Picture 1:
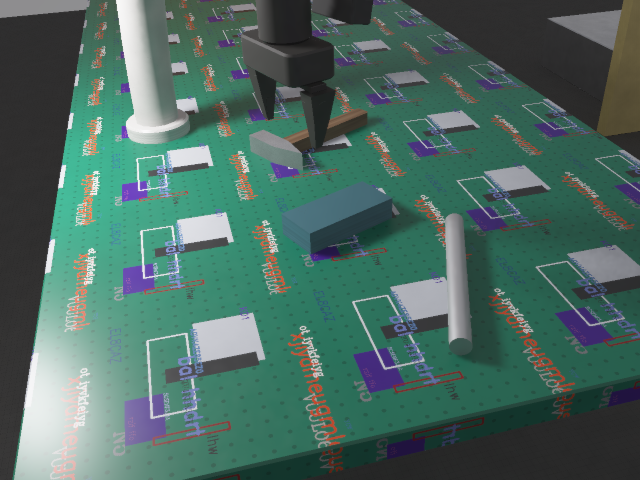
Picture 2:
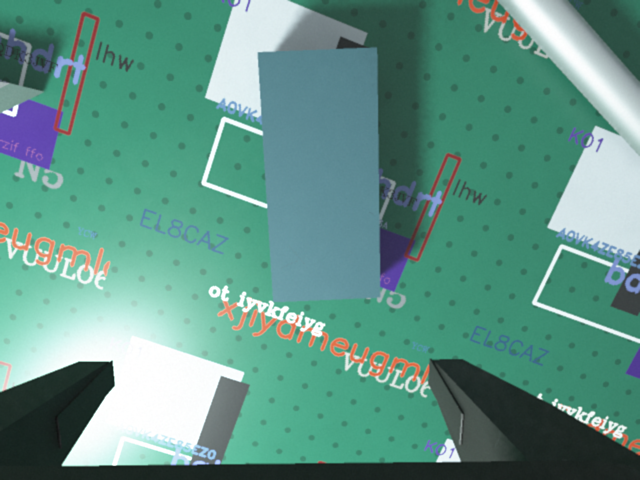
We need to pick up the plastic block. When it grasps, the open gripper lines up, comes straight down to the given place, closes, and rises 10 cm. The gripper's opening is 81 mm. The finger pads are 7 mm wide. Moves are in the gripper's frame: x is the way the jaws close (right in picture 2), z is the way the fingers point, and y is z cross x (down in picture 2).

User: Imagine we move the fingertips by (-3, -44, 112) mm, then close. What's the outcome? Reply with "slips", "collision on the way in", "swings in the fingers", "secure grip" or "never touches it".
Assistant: collision on the way in

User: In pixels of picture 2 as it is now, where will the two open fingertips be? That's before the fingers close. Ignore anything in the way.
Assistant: (204, 178) and (367, 178)

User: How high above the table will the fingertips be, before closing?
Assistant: 8 mm

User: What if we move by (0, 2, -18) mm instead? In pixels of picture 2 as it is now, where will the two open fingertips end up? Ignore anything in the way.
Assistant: (76, 423) and (450, 420)

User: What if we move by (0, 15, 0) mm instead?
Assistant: (119, 425) and (425, 422)
